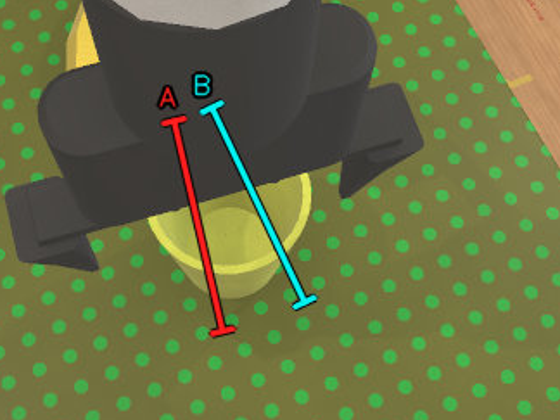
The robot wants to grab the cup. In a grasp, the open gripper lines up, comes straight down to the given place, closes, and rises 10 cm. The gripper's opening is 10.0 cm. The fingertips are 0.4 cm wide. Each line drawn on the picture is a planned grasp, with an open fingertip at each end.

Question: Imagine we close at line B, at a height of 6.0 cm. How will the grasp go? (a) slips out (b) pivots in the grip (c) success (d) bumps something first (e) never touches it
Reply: c
